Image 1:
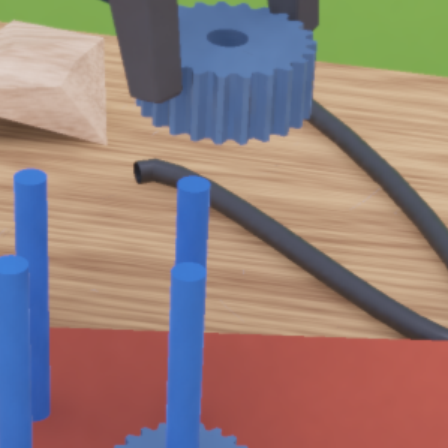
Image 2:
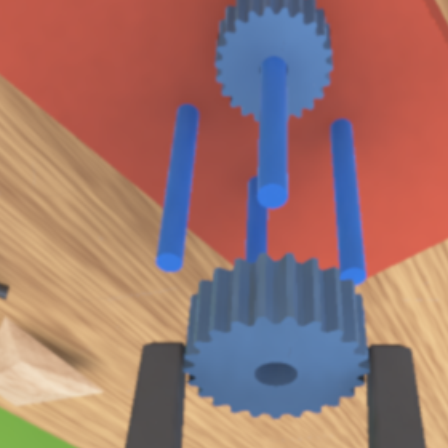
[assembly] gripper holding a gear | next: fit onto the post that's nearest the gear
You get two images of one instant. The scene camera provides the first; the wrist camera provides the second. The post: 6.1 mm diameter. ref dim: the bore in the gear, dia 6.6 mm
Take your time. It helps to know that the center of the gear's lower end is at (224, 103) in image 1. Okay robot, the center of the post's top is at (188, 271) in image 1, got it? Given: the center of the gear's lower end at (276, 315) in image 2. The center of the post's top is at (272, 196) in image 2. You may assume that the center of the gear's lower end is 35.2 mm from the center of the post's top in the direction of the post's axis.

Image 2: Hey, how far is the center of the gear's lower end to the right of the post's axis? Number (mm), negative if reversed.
1
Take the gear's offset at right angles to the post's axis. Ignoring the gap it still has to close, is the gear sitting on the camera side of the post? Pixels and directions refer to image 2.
Yes
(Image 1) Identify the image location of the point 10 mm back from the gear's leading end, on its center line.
(227, 45)
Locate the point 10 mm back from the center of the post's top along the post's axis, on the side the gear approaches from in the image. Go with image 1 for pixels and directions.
(190, 221)
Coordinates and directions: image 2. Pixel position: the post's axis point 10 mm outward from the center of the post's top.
(272, 232)
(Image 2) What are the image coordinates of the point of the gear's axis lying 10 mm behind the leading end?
(276, 367)
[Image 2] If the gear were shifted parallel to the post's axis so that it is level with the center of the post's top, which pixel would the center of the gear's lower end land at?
(276, 168)
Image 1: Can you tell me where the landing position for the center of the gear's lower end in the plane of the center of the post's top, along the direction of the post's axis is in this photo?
(215, 288)
